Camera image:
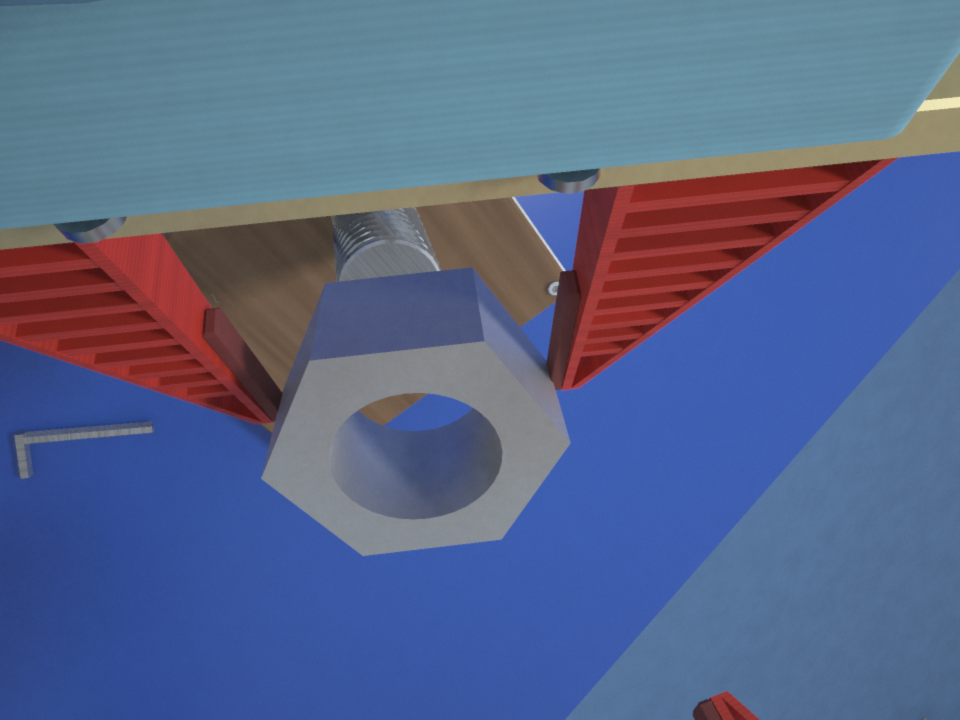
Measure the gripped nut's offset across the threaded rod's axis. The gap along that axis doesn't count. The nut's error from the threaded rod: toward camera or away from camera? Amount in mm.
Toward camera, 3 mm.
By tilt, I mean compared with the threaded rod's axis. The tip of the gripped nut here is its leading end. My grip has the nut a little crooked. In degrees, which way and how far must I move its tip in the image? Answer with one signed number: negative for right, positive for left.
7.6°
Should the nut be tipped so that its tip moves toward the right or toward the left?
Its tip should move toward the left.
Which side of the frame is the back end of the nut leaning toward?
Left
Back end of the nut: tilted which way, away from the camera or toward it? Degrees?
Away from the camera, 3.2°
